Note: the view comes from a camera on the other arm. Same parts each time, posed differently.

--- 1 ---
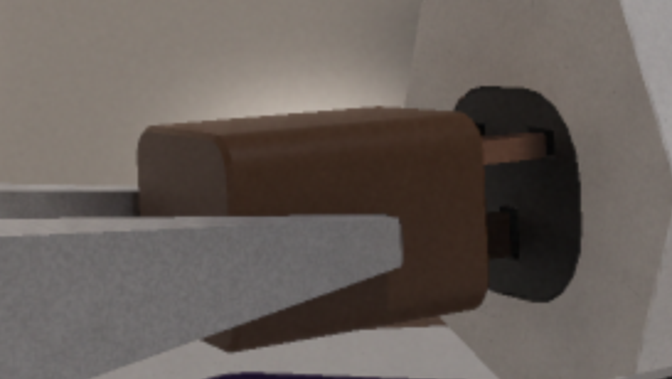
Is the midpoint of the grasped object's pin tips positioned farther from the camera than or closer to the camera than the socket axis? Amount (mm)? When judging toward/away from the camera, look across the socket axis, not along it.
0.0 mm

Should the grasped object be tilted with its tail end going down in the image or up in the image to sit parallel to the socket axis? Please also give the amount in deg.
0°

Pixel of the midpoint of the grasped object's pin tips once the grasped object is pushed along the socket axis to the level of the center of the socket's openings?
(507, 192)

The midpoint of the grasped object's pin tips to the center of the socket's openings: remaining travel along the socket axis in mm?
0.8 mm

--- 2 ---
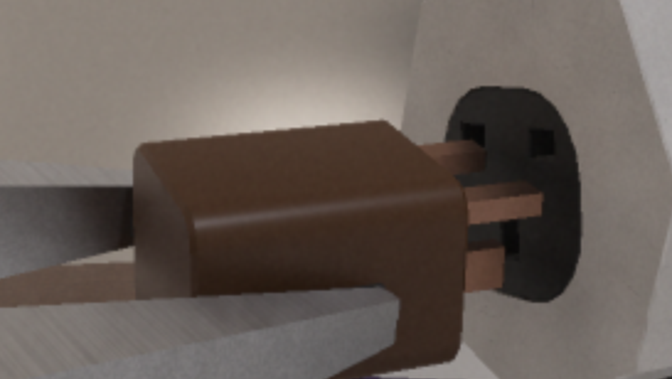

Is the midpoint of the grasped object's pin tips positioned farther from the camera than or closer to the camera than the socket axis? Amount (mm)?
closer, 2.7 mm

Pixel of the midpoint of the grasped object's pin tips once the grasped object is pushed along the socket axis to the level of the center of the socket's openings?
(520, 222)

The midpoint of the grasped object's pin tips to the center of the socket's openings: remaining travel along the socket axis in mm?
3.7 mm

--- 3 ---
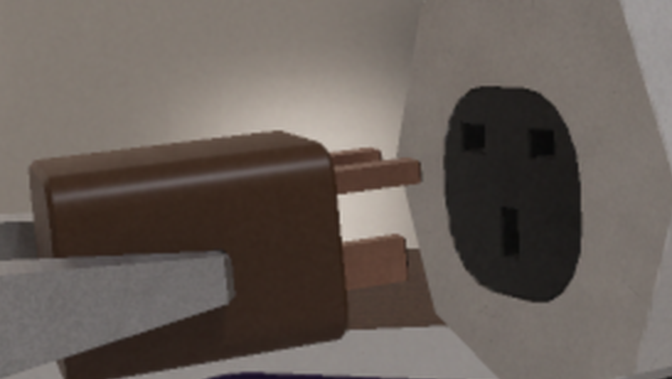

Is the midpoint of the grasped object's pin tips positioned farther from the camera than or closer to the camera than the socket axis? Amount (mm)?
farther, 7.4 mm

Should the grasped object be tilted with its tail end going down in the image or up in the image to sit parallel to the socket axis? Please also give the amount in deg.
up, 1°

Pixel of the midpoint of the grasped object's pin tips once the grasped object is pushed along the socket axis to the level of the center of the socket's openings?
(487, 204)

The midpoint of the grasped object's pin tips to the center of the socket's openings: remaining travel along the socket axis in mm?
18.7 mm

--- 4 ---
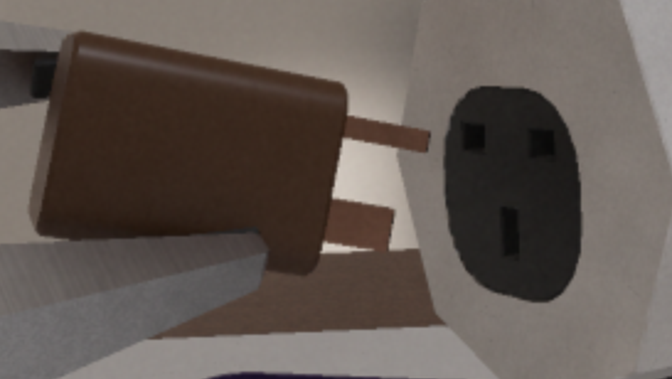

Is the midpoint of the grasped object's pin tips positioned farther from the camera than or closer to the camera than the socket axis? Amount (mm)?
farther, 9.7 mm

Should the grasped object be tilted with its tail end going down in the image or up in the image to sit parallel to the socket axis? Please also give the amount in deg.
down, 16°

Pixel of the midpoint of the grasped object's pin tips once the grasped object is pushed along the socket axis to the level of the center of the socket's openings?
(477, 179)

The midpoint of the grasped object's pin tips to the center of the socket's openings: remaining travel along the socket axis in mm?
17.6 mm

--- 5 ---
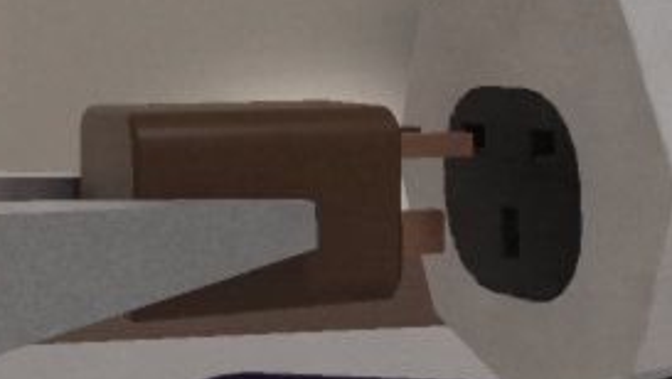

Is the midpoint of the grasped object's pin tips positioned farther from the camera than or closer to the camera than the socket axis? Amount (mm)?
farther, 9.8 mm

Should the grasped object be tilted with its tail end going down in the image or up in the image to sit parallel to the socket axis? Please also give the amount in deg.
down, 4°

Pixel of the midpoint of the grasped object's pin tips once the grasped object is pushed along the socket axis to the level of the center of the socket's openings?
(477, 185)

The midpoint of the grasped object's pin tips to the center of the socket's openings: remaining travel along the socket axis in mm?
8.3 mm

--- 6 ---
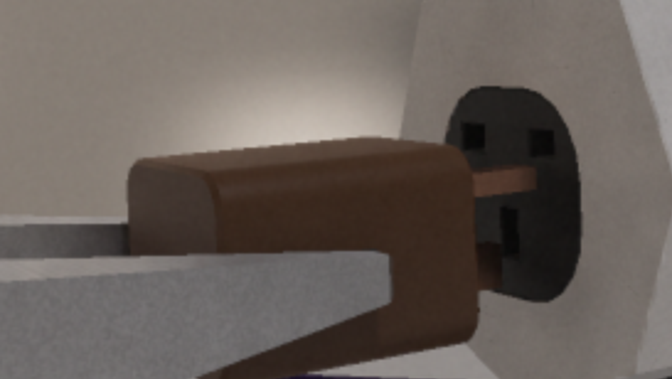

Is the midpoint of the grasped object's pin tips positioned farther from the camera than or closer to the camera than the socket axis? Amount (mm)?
farther, 1.1 mm

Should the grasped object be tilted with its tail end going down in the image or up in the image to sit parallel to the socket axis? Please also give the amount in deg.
0°

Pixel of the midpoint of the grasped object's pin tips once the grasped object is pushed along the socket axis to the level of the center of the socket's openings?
(508, 221)

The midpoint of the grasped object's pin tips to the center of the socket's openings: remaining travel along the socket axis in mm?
2.8 mm
